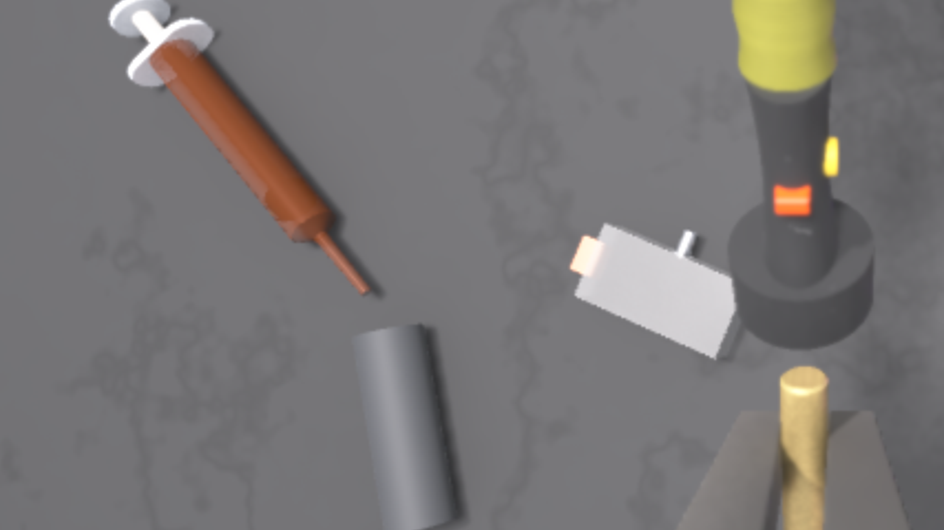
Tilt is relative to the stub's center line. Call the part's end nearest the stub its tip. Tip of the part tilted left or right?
Right

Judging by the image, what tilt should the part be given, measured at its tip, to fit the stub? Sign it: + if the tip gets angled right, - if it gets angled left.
-2°

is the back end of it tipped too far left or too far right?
left

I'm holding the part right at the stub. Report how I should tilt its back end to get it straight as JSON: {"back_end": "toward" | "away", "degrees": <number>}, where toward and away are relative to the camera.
{"back_end": "away", "degrees": 22}

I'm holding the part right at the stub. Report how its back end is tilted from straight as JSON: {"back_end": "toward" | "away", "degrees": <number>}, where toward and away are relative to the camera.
{"back_end": "toward", "degrees": 22}

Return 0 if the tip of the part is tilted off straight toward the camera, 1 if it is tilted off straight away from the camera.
1

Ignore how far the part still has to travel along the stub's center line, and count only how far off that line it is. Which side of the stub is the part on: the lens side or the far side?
the lens side
